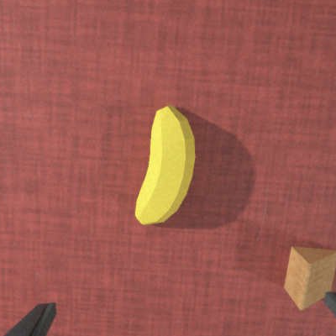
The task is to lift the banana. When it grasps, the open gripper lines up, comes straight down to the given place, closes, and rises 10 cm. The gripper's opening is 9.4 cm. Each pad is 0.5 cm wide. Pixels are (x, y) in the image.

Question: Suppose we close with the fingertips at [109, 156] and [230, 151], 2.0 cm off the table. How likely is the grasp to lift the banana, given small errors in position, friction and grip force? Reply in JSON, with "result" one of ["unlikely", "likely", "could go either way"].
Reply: {"result": "could go either way"}
